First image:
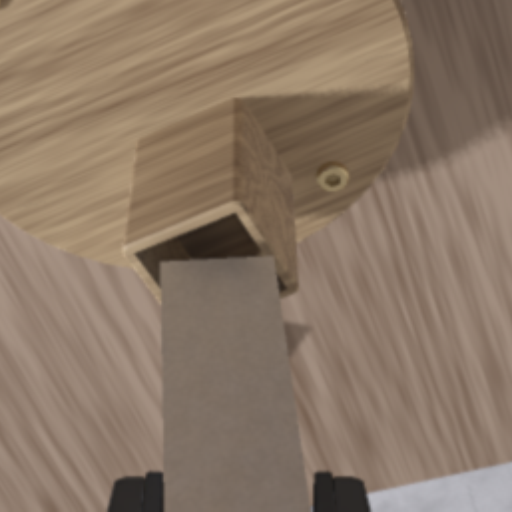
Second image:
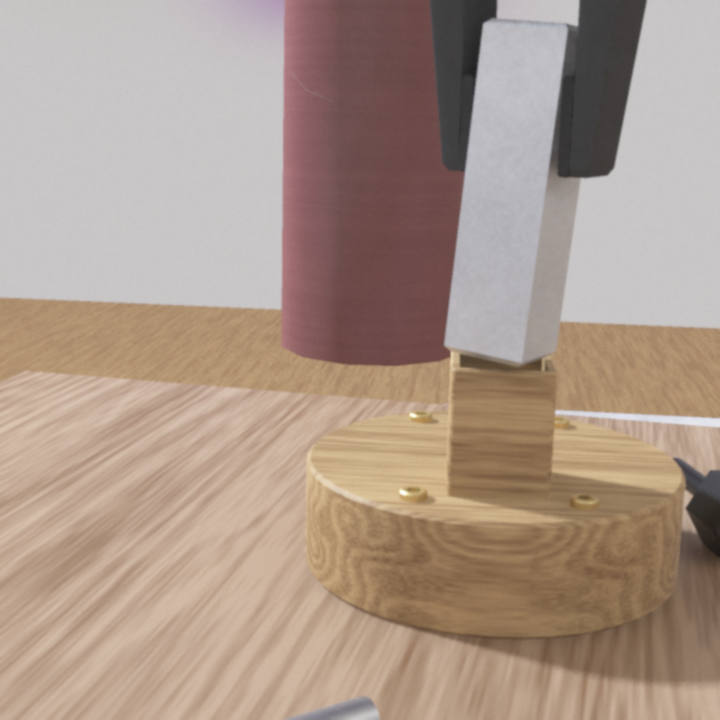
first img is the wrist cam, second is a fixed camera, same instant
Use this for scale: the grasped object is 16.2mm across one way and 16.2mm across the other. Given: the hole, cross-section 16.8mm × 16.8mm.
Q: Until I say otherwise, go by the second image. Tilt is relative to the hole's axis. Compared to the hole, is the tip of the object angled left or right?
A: Left.

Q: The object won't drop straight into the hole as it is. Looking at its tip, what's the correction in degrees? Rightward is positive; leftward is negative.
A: +5°

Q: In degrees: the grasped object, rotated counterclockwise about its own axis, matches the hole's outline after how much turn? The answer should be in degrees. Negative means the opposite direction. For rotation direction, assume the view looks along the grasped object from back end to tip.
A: 28

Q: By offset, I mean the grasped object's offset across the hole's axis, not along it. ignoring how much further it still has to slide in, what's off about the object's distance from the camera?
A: it's too close

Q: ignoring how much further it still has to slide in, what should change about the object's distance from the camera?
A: make it farther
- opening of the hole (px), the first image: (211, 271)
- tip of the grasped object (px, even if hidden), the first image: (217, 296)
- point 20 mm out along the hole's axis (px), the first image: (208, 381)
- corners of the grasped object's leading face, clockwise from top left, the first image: (168, 262), (264, 257), (264, 329), (171, 334)
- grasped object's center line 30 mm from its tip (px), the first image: (230, 471)
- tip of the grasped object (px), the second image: (499, 354)
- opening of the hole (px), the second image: (502, 359)
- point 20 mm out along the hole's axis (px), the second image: (507, 258)
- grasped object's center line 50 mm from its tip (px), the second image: (535, 90)
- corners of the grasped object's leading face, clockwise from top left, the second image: (451, 351), (483, 342), (547, 356), (517, 366)
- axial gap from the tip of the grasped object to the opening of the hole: 1.8 mm
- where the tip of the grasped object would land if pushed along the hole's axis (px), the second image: (499, 363)
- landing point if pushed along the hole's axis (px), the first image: (217, 287)

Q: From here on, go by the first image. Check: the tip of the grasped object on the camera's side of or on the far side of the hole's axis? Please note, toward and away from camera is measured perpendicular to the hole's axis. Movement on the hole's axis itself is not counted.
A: far side

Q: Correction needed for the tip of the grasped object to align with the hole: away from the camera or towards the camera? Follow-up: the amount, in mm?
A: towards, 3.1 mm
